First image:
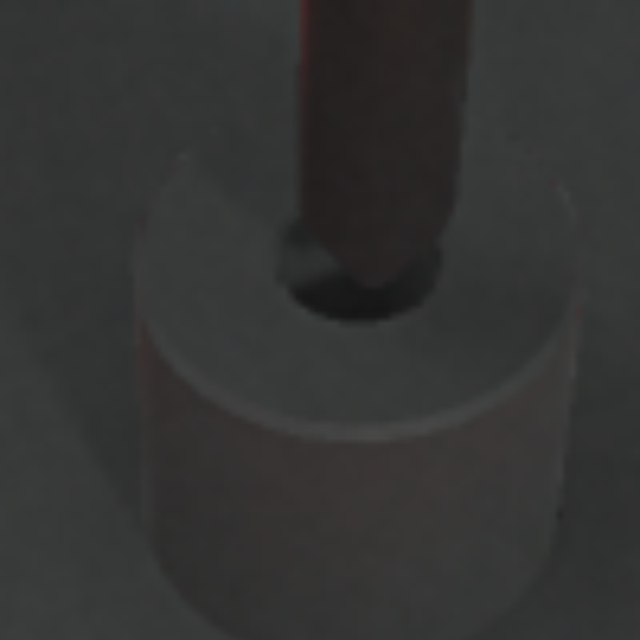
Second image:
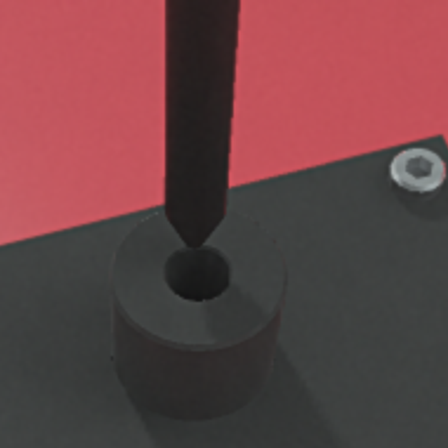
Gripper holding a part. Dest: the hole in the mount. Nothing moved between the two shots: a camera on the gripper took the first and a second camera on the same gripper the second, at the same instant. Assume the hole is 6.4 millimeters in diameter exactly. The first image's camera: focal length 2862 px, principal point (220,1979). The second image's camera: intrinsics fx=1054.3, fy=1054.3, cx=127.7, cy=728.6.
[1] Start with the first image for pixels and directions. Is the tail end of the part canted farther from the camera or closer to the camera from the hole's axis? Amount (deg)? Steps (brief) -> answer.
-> Leading end at (372,265)
10 mm back along its center line: (385,44)
If it were straight, that would be at (382,11)
The difference has a component of 30.0 px closer to the camera
At about 21.63 px/mm, that's 30.0 / 21.63 = 1.4 mm
Its tail end leans asin(1.4 / 10) = 8° that way, so its leading end points farther from the camera
So: closer, 8°
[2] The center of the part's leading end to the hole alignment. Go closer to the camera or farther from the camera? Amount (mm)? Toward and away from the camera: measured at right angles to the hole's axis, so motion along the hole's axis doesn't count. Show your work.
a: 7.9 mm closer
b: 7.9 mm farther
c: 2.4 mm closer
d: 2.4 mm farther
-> The first image: leading end at (372,265), hole at (359,254)
The second image: leading end at (194,241), hole at (198,272)
Let g be the gap along the axis, d the offset away from the first image's camera, and s the offset to the right in the first image
s ≈ 0.5 mm
In the first image it looks -0.4 mm out along the axis: 0.75 g + 0.66 d = -0.4
In the second image it looks 2.8 mm out along the axis: 0.66 g - 0.75 d - 0.02 s = 2.8
Solving: g = 1.6 mm, d = -2.4 mm
So: d
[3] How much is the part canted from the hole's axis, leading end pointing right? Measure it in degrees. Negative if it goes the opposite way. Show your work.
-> Leading end at (372,265)
10 mm back along its center line: (385,44)
If it were straight, that would be at (382,11)
The difference has a component of 4.1 px right
At about 29.09 px/mm, that's 4.1 / 29.09 = 0.1 mm
Its tail end leans asin(0.1 / 10) = 1° that way, so its leading end points left
So: -1
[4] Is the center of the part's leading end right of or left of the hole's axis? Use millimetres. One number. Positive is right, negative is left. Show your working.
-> Leading end at (372,265), hole at (359,254)
Gap along the axis ≈ 1.6 mm
Pushed straight in, it lands at (371,301)
Its miss has a component of 13.4 px right
Scale that way ≈ 26.03 px/mm
Offset = 13.4 / 26.03 = 0.5 mm
So: +0.5
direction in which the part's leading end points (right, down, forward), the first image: [0.01, 0.17, 0.99]
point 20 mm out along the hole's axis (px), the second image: (209,93)
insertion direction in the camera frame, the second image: [0.02, 0.31, 0.95]
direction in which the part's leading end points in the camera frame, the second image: [0.03, 0.44, 0.90]
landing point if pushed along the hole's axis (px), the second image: (193,253)
